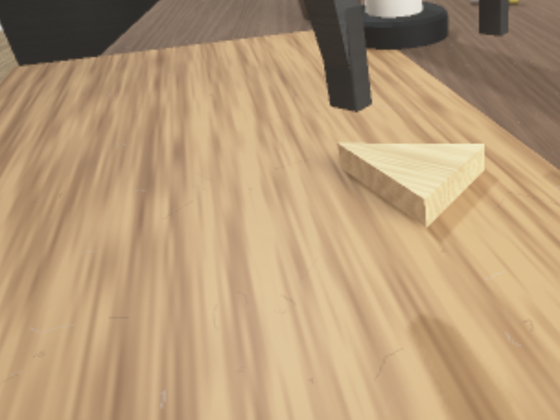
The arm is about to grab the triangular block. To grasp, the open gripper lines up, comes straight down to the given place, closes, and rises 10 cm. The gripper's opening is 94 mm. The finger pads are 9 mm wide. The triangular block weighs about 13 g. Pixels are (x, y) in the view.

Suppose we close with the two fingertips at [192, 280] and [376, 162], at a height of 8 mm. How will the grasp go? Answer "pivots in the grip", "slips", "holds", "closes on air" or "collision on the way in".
collision on the way in
